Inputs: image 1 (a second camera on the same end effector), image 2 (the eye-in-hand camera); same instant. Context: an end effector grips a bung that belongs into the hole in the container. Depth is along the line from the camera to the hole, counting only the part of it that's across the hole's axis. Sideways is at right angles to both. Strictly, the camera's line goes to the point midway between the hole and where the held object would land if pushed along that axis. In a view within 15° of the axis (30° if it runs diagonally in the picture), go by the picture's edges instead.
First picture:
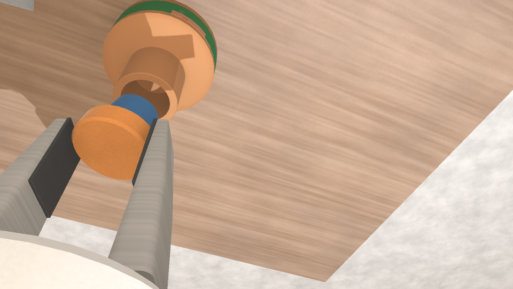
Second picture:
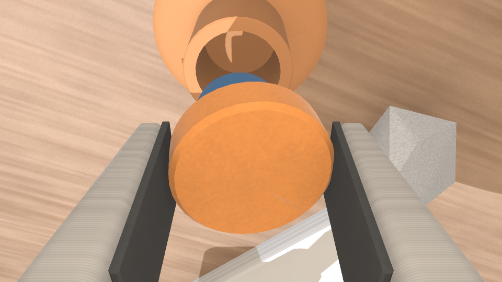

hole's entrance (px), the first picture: [145, 101]
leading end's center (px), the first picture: [136, 113]
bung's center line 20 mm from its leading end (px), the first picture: [115, 144]
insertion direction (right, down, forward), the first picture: [0.00, -0.64, 0.77]
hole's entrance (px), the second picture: [238, 72]
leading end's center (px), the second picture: [237, 110]
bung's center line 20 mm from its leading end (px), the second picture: [250, 163]
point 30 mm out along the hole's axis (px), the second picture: [234, 137]
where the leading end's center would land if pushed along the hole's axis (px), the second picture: [238, 83]
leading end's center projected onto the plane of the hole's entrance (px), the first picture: [143, 95]
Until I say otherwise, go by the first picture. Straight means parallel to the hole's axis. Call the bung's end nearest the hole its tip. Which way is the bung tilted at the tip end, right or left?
Right
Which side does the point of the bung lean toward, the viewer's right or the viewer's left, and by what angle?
The viewer's right, 8°
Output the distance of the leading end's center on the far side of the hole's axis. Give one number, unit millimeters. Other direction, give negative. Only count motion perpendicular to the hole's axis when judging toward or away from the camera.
-2.7
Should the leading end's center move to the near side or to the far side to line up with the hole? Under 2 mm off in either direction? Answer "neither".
far side
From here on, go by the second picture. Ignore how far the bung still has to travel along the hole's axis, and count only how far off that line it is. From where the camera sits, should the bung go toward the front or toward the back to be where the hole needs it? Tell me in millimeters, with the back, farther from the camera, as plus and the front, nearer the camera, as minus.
-3.0 mm
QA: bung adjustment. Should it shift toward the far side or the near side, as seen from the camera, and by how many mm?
Near side, 3.0 mm
